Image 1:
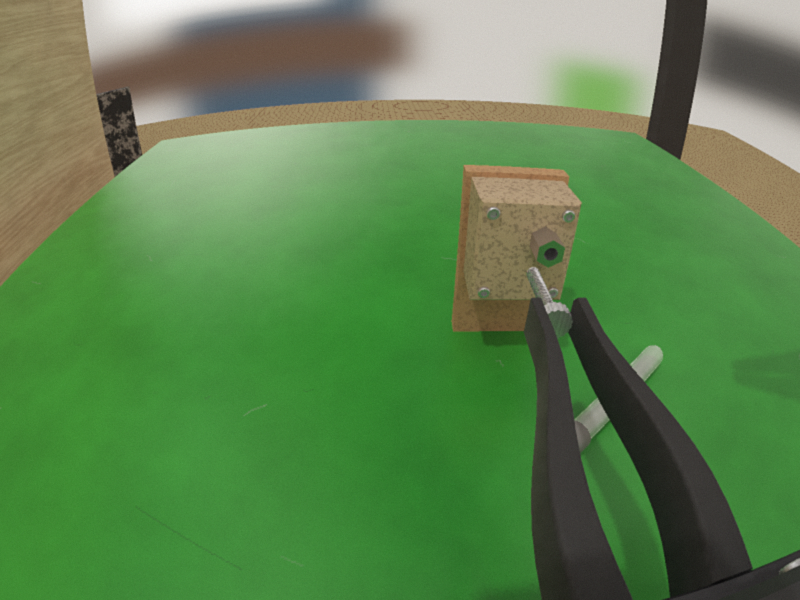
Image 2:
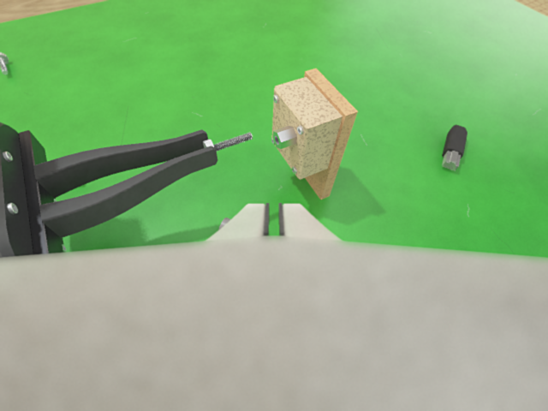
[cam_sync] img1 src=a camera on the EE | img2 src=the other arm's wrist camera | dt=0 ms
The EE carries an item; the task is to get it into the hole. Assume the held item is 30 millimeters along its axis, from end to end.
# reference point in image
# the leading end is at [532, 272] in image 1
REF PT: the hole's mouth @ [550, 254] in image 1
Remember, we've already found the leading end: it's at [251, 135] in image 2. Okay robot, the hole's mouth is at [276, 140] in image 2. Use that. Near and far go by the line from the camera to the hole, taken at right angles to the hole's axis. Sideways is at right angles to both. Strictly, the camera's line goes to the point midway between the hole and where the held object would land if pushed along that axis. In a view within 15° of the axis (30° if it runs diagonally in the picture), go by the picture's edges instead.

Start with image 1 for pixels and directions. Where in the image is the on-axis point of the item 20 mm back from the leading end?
[546, 305]
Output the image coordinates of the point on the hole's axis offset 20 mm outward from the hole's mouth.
[566, 282]
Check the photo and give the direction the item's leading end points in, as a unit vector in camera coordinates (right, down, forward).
[0.00, -0.59, 0.81]
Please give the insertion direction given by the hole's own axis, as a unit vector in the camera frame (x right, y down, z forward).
[0.00, -0.59, 0.81]
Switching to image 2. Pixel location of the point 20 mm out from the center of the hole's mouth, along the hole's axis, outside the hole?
[248, 150]
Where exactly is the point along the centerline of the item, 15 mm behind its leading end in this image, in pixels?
[229, 143]
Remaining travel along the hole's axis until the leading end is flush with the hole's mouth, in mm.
13.0 mm
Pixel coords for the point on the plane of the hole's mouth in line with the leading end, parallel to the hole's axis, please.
[269, 129]
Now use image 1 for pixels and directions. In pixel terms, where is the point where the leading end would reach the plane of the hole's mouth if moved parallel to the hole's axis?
[524, 254]
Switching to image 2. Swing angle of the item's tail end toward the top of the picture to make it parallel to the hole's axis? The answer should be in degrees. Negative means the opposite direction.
0
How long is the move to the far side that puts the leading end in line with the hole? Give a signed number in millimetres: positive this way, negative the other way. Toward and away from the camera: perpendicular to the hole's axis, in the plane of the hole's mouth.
-7.6
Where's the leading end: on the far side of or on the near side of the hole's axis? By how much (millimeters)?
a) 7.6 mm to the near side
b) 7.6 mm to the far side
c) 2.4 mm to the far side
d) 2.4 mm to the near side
b
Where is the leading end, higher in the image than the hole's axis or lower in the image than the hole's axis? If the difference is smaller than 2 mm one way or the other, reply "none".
Higher
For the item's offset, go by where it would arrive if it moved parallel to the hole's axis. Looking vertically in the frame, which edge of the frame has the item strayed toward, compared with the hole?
The top edge
